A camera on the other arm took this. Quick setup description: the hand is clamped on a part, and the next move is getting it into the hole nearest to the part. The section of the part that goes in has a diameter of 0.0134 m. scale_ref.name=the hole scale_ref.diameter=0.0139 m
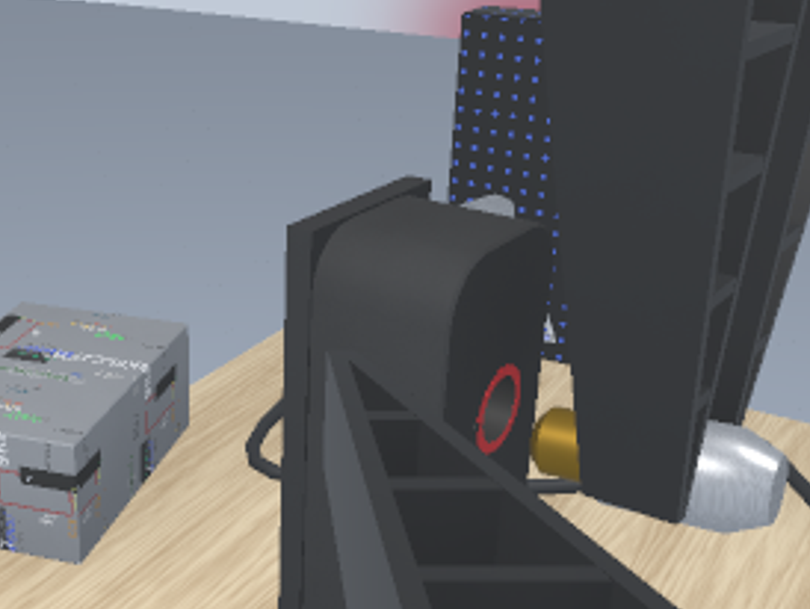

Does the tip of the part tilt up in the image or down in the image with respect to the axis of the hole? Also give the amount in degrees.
5° down

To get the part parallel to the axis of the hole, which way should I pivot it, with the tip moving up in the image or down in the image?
up

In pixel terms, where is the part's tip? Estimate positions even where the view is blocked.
[540, 437]

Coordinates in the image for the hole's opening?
[499, 409]

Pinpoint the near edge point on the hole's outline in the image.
[486, 404]

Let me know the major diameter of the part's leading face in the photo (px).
48

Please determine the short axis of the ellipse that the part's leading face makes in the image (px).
17

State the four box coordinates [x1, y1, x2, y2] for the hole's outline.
[482, 375, 515, 442]

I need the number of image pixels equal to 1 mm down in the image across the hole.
5.1

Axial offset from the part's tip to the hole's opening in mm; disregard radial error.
9 mm

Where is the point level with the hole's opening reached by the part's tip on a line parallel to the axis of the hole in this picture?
[497, 424]

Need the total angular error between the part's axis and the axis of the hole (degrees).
5
